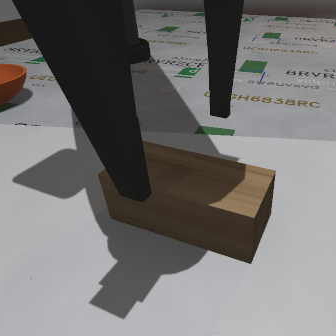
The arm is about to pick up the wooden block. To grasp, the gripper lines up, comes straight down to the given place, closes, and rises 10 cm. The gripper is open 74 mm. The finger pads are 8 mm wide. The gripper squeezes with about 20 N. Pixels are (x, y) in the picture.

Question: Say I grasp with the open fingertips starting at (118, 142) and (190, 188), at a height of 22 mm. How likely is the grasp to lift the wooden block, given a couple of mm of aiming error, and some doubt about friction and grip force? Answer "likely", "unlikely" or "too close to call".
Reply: unlikely
